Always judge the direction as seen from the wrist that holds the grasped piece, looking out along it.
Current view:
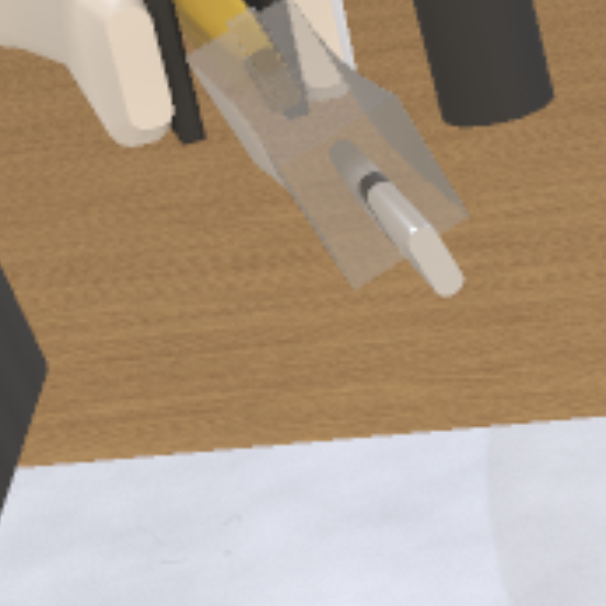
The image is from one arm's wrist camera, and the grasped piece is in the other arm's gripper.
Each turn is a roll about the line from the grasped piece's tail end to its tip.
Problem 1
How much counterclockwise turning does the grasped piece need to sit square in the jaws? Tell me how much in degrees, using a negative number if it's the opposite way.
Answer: 19
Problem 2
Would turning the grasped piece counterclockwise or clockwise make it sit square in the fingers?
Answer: counterclockwise
